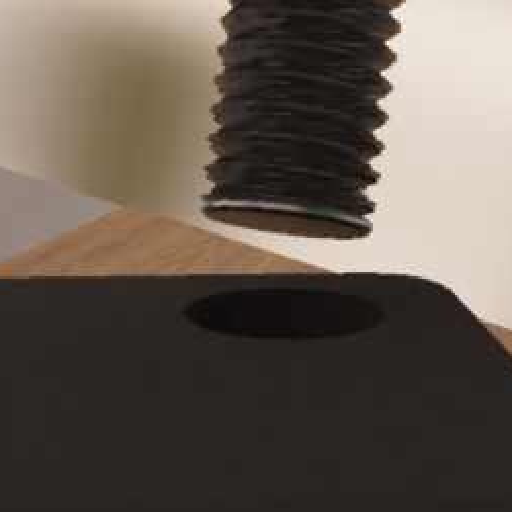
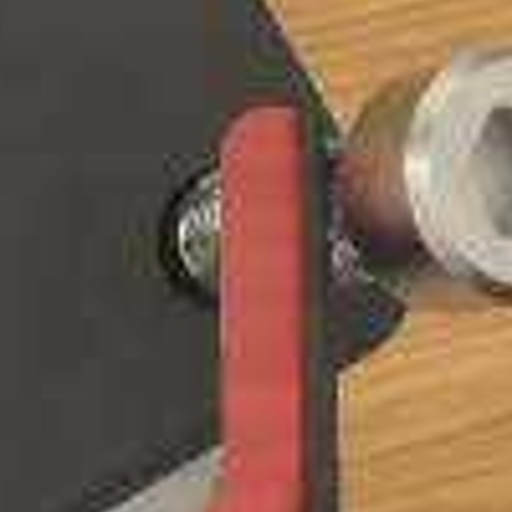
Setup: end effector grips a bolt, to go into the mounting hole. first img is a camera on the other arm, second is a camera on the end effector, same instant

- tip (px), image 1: (285, 225)
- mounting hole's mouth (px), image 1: (284, 312)
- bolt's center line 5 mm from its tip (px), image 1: (300, 110)
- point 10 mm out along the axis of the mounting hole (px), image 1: (288, 82)
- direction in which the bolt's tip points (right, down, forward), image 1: [-0.13, 0.99, 0.10]
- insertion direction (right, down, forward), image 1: [0.00, 0.92, 0.39]
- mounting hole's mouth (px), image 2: (232, 239)
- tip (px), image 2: (237, 235)
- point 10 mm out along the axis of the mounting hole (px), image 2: (253, 225)
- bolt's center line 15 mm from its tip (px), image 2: (359, 208)
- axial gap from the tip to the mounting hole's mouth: 4 mm
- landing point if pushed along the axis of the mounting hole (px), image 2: (229, 240)
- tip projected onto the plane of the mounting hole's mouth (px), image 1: (283, 313)

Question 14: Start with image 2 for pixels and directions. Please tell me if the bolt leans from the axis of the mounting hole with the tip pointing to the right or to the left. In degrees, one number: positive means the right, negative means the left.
-19

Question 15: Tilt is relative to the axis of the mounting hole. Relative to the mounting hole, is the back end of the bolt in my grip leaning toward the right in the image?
Yes

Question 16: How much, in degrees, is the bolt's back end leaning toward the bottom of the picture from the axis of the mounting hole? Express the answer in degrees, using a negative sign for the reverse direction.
-1
